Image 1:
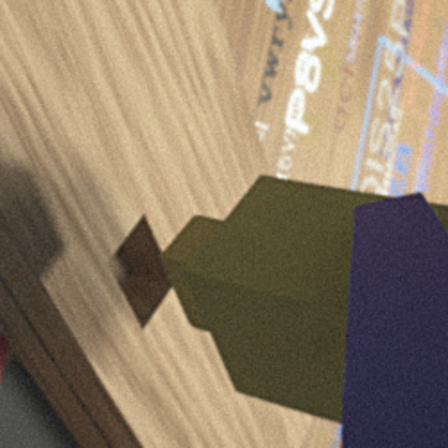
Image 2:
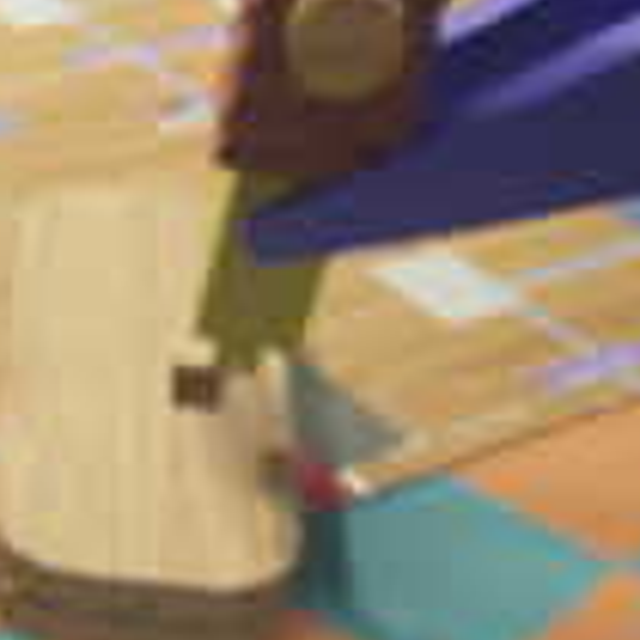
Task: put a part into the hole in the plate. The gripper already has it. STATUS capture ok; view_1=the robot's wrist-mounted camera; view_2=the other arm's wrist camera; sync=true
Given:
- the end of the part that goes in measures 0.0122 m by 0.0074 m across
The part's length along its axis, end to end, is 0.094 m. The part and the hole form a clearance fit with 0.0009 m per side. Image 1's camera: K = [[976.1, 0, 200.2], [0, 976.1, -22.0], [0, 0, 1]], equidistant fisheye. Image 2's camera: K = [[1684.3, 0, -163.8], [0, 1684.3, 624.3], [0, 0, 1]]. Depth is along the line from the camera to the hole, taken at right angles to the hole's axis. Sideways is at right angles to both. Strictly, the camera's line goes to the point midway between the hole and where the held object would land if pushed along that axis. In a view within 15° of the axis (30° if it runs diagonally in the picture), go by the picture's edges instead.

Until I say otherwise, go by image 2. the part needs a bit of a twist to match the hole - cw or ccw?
ccw

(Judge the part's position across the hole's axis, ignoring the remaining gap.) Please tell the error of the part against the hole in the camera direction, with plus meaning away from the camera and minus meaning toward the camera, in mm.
-7 mm

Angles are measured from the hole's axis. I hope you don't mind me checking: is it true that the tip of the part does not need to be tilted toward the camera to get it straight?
No

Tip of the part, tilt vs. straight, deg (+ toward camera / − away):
-1.6°

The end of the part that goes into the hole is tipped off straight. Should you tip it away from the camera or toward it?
toward

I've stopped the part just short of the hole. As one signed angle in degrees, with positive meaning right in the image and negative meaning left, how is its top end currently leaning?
3.3°

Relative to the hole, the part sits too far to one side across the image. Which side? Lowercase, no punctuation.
right
